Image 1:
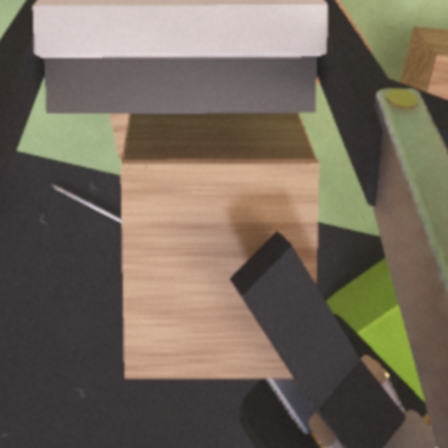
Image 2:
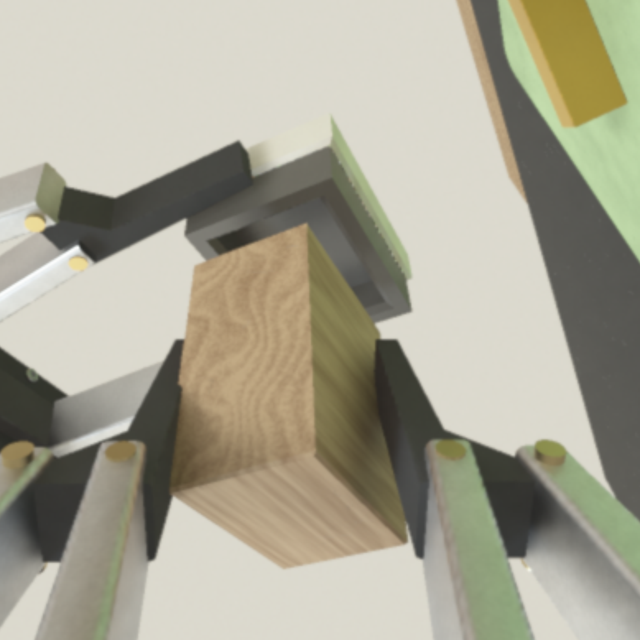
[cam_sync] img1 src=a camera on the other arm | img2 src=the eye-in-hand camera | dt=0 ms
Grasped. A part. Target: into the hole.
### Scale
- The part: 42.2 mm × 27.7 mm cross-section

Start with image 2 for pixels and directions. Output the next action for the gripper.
Move the part 3.4 mm right and 7.6 mm away from the camera. Then guide it straight in.

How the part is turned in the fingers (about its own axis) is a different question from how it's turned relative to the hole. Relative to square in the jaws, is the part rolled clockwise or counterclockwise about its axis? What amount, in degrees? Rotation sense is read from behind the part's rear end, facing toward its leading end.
27.4° counterclockwise

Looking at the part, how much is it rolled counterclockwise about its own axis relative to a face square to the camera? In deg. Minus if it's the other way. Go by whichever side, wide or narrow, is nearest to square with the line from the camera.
26.3
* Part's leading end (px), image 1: (216, 128)
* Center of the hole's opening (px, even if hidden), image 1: (180, 72)
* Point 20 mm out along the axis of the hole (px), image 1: (180, 153)
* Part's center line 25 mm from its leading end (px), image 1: (215, 227)
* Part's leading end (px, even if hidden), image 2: (292, 298)
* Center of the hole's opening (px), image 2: (305, 276)
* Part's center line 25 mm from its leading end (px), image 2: (294, 390)
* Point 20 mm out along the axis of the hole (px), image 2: (308, 338)
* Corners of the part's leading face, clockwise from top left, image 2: (198, 264), (304, 224), (376, 329), (283, 358)
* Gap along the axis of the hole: 13.8 mm
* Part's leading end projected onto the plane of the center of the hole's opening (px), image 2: (292, 256)
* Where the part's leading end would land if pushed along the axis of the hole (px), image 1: (216, 71)

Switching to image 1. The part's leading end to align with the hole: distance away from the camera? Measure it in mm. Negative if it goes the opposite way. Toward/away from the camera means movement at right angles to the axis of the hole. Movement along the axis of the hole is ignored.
-0.4
